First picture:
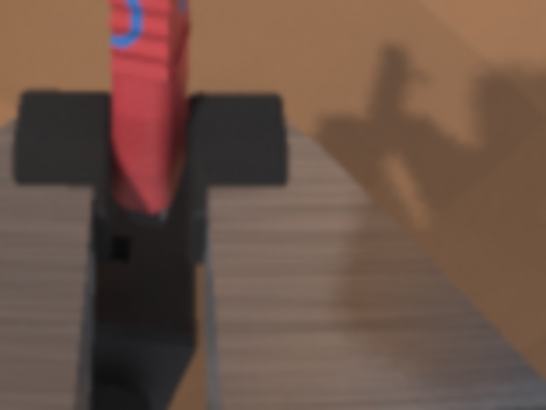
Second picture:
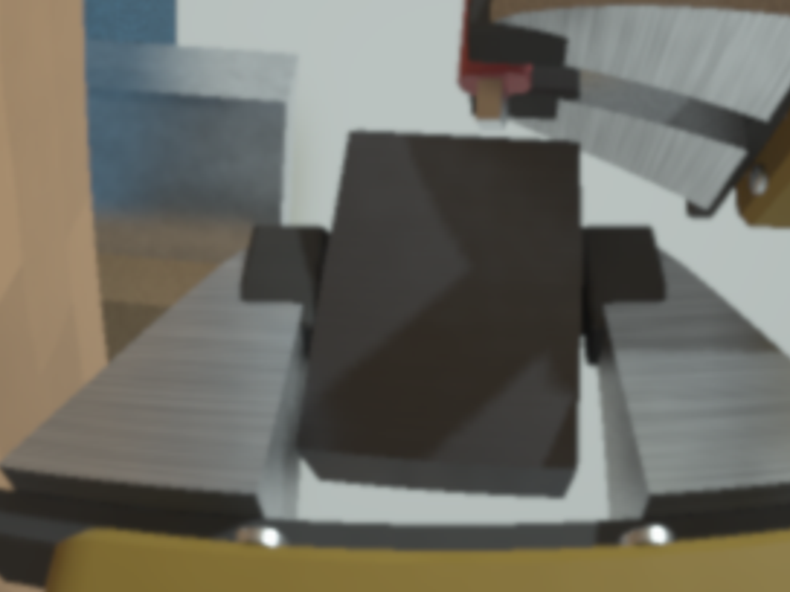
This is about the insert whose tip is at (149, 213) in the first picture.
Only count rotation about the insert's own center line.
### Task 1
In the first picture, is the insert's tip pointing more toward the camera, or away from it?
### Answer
away
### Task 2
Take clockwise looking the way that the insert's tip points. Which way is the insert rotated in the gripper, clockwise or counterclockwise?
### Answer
clockwise
